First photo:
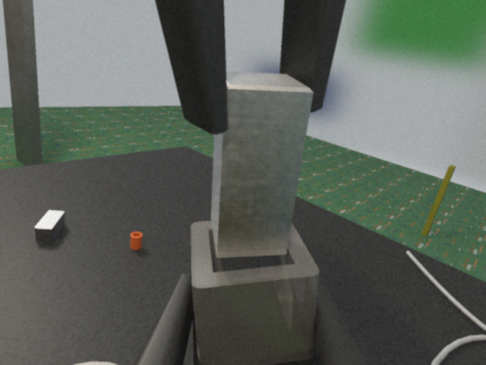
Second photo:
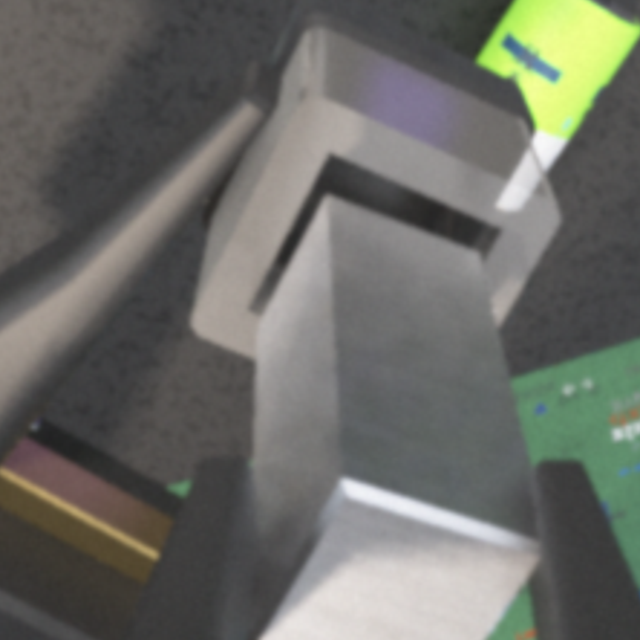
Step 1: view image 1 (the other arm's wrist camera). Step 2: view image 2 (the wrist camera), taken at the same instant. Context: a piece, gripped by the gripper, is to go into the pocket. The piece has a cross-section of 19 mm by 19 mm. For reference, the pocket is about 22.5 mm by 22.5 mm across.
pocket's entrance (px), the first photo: [247, 245]
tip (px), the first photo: [245, 237]
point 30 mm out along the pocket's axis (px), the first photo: [247, 149]
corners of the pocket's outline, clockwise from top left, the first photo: [208, 229], [275, 223], [295, 264], [212, 272]
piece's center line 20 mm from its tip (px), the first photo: [251, 176]
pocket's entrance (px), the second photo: [374, 270]
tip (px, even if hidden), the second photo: [367, 285]
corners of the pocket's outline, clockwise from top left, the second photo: [329, 151], [503, 229], [415, 380], [247, 310]
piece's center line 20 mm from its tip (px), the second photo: [378, 399]
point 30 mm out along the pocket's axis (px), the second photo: [382, 419]
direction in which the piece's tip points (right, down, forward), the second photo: [-0.07, -0.44, 0.90]
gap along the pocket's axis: 3.2 mm
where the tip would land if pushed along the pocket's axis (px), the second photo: [366, 272]
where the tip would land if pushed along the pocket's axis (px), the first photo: [245, 246]
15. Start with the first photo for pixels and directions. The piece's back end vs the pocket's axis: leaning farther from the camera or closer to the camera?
closer
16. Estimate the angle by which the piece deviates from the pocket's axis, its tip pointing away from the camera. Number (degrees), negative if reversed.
4
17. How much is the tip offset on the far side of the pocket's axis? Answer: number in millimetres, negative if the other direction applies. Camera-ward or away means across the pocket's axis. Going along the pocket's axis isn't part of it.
-0.7
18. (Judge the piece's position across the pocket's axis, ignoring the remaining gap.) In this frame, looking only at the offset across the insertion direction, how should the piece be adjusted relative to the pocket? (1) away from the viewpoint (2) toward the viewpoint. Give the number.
1
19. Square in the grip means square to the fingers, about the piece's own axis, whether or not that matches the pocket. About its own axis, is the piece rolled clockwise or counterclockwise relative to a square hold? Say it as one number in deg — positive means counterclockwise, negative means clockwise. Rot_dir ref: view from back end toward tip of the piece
-26
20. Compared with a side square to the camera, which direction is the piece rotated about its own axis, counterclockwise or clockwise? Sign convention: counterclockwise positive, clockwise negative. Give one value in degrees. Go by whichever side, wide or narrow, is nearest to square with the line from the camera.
13
